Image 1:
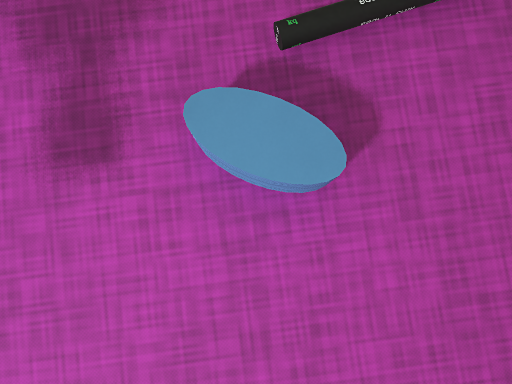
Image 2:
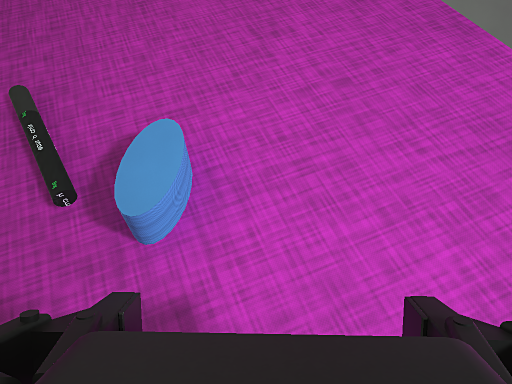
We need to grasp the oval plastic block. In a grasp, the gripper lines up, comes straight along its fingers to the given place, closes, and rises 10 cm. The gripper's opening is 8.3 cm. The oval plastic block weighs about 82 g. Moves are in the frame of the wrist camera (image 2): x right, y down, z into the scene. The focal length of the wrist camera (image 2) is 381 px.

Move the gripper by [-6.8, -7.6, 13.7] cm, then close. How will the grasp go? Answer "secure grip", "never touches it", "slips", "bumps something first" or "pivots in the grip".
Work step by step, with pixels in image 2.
Open fingertips: [101, 141] and [222, 141]
Their height above the table: 3.6 cm
Way in: clear.
The fingers overlap it by 0.7 cm from their tips.
Width at the pads: 3.9 cm
Once gripped, the pads press on it about 5° from head-on.
Weight: about 82 g
Center of mass: [157, 179]
The pads can hold that.
Answer: secure grip

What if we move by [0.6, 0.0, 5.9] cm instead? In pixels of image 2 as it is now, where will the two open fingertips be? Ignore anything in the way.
[190, 280] and [365, 282]

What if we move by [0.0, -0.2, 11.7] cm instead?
[197, 254] and [330, 255]

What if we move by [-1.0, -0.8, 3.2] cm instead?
[140, 275] and [345, 277]

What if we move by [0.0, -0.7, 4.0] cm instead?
[171, 273] and [366, 275]

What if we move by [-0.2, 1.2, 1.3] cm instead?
[147, 342] and [381, 347]

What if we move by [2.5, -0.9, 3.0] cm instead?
[226, 273] and [435, 275]

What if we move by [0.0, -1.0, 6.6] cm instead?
[182, 254] and [350, 256]
